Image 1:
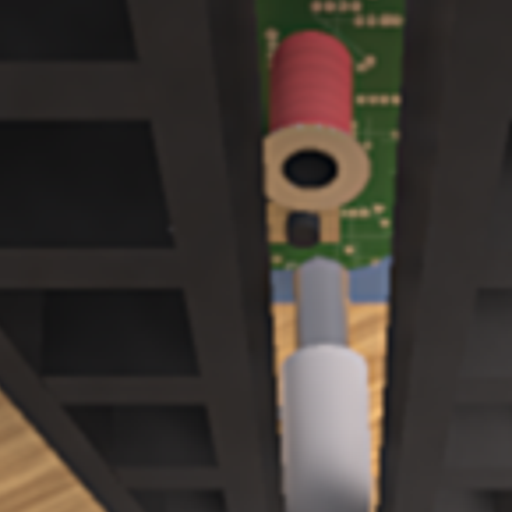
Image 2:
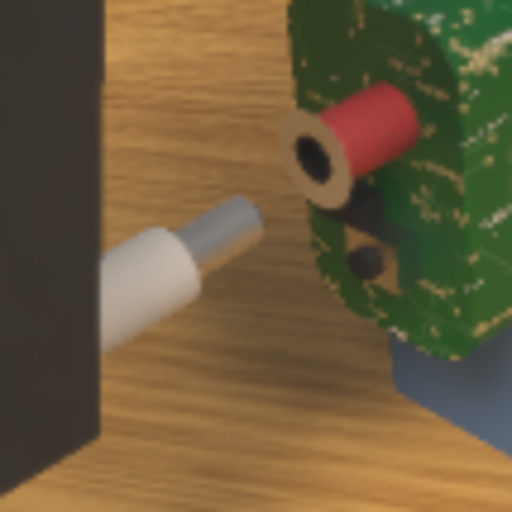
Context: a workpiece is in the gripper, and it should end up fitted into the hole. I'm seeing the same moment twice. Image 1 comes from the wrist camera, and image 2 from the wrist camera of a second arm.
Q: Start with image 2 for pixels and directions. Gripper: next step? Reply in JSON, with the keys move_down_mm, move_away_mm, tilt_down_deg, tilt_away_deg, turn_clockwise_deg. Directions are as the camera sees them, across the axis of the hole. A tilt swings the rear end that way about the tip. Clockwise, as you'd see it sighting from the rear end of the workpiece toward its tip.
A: {"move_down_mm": -2.2, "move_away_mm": -0.4, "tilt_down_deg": -2, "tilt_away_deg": 1, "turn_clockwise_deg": 0}
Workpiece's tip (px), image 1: [320, 270]
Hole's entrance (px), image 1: [310, 169]
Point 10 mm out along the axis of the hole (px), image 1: [310, 257]
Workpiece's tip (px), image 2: [251, 215]
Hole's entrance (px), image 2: [313, 159]
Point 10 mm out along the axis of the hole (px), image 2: [242, 197]
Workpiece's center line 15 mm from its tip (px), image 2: [140, 282]
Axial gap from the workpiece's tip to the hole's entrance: 9.9 mm
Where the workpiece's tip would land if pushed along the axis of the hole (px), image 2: [321, 177]
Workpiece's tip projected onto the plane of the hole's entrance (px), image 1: [320, 183]
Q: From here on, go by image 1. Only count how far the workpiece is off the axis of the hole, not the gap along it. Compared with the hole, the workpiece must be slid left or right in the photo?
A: Left
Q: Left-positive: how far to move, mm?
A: 1.0 mm
